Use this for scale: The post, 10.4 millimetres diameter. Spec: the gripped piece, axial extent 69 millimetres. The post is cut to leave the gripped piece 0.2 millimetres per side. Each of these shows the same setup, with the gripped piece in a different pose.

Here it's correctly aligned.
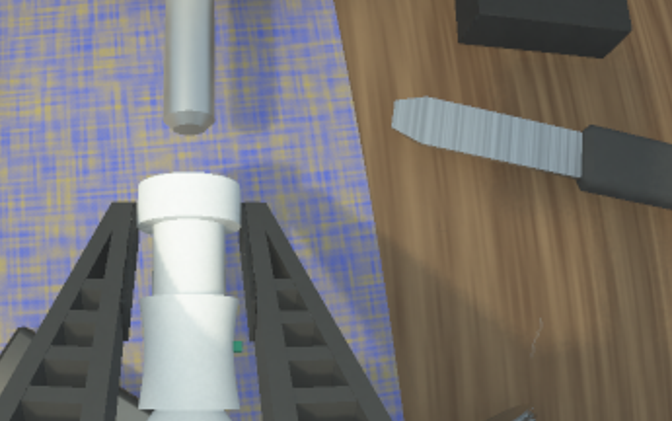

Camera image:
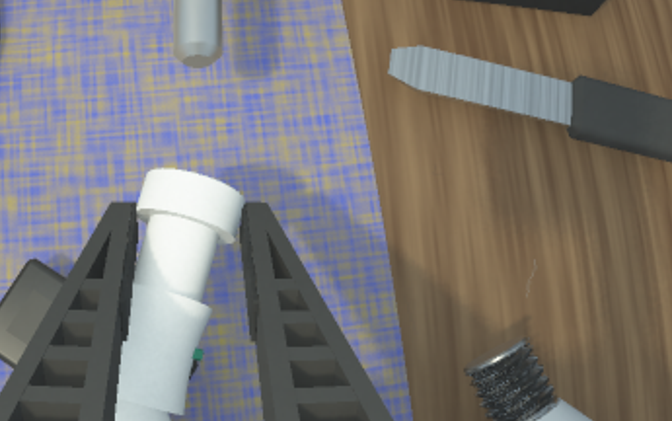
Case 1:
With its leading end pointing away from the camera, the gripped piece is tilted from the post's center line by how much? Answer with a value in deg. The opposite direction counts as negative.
0

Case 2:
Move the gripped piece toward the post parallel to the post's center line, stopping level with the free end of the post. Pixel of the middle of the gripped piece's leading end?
[196, 57]

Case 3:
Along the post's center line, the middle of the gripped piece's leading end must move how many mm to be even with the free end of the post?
27.5 mm

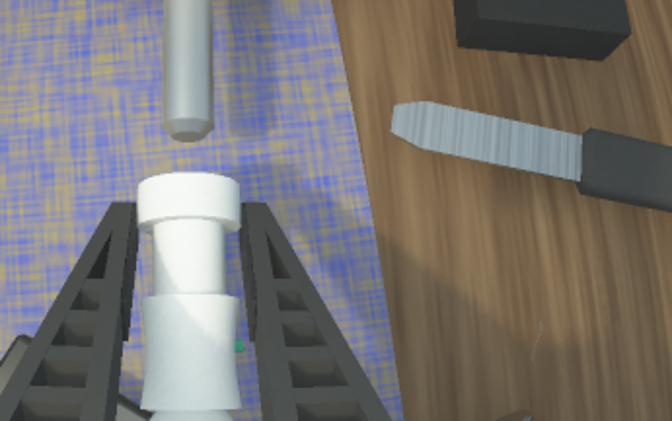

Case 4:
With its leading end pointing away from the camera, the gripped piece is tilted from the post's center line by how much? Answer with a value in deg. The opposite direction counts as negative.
0

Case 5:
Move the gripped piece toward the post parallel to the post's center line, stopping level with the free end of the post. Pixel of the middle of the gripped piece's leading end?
[188, 136]

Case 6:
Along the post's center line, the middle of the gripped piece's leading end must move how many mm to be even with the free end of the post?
10.1 mm

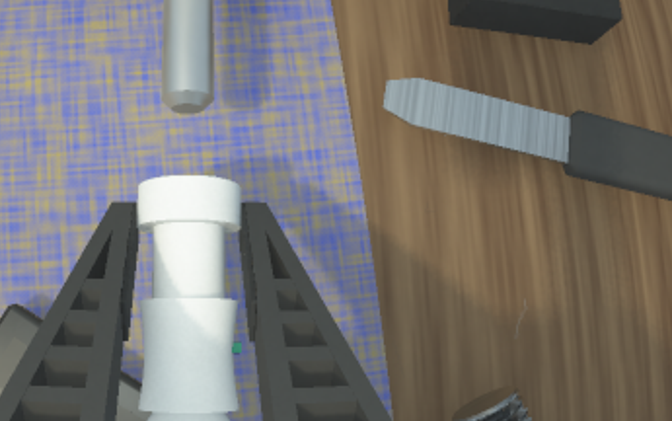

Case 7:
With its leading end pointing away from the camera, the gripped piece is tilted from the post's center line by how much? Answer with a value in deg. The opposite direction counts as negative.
0

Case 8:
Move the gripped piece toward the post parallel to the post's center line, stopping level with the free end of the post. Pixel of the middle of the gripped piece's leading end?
[189, 111]

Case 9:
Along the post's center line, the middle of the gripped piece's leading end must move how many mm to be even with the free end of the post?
15.2 mm

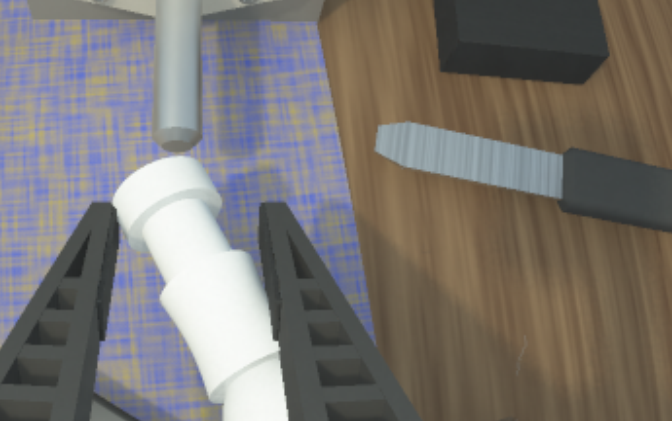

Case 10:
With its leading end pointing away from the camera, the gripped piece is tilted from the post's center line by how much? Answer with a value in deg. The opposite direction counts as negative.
15

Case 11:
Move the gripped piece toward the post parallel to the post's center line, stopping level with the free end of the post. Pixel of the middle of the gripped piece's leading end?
[159, 138]

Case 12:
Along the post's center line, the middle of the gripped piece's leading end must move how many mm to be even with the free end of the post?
10.7 mm

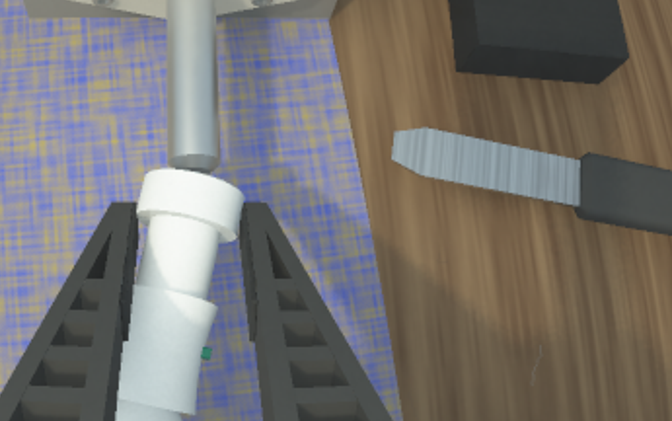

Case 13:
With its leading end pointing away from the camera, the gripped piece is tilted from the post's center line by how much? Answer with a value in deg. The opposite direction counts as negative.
1

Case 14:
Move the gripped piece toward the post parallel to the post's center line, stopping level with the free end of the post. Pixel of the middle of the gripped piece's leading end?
[194, 172]

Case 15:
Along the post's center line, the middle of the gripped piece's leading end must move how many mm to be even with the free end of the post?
3.0 mm

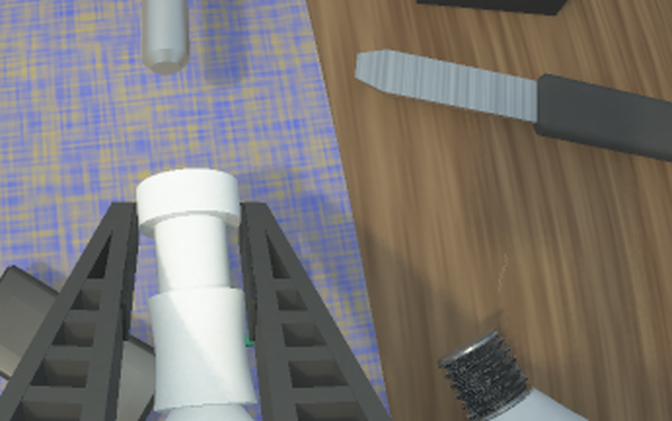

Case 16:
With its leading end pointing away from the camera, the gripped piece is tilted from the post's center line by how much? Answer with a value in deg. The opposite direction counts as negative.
2

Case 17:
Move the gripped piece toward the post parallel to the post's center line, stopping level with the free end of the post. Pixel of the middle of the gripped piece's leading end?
[183, 54]

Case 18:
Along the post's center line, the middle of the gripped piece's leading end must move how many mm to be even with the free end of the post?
28.3 mm

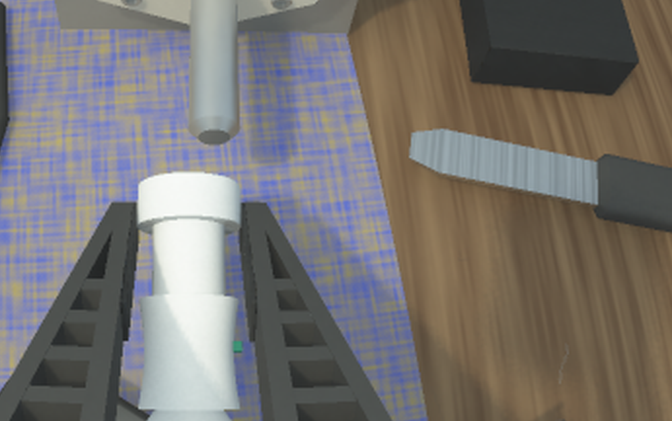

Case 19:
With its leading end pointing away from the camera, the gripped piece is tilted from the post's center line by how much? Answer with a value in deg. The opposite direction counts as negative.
-9

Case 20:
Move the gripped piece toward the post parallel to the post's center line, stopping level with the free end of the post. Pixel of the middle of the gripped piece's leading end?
[189, 136]

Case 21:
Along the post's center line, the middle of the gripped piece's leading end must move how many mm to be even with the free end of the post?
11.0 mm
